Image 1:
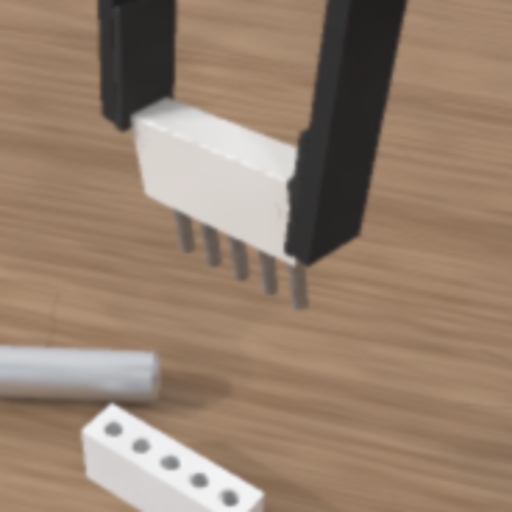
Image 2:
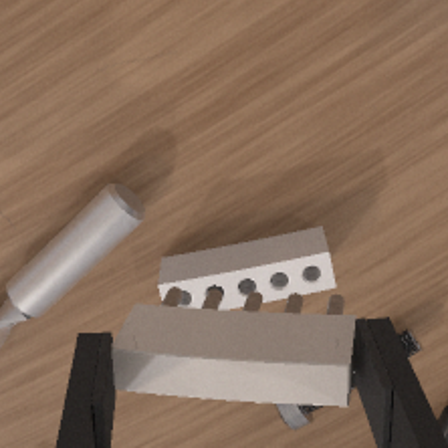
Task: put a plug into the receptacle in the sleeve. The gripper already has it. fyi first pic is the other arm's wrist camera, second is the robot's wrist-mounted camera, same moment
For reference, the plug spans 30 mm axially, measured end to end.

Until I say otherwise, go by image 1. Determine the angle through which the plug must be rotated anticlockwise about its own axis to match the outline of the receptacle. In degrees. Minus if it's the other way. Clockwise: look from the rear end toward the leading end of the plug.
10
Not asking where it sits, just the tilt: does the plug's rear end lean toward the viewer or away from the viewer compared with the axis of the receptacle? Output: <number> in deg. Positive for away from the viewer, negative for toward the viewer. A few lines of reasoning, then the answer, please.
Leading end at (242, 276)
20 mm back along its center line: (229, 185)
If it were straight, that would be at (246, 191)
The difference has a component of 7.5 px away from the viewer
At about 3.33 px/mm, that's 7.5 / 3.33 = 2.3 mm
Its rear end leans asin(2.3 / 20) = 7° that way, so its leading end points toward the viewer
Answer: 7
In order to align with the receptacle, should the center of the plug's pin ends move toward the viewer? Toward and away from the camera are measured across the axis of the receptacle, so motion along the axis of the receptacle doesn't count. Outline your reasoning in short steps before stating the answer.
Image 1: leading end at (242, 276), receptacle at (171, 461)
Image 2: leading end at (255, 298), receptacle at (247, 287)
Let g be the gap along the axis, d the offset away from image 1's camera, and s the offset to the right in image 1
s ≈ 14.1 mm
In image 1 it looks 36.0 mm out along the axis: 0.64 g + 0.77 d - 0.04 s = 36.0
In image 2 it looks 2.3 mm out along the axis: 0.45 g - 0.64 d - 0.63 s = 2.3
Solving: g = 42.3 mm, d = 12.3 mm
Answer: Yes
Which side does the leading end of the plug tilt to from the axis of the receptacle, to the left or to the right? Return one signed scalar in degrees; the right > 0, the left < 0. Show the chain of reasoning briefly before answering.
Leading end at (242, 276)
20 mm back along its center line: (229, 185)
If it were straight, that would be at (246, 191)
The difference has a component of 16.7 px to the left
At about 5.49 px/mm, that's 16.7 / 5.49 = 3.0 mm
Its rear end leans asin(3.0 / 20) = 9° that way, so its leading end points to the right
Answer: 9
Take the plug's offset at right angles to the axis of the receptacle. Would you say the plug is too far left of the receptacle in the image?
No
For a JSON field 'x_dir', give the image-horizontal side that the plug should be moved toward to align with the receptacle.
left
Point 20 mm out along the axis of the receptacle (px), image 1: (169, 398)
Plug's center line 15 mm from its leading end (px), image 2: (242, 336)
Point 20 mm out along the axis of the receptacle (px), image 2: (249, 326)
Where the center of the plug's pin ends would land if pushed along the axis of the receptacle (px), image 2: (248, 218)
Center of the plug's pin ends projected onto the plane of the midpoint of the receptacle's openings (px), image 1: (235, 420)
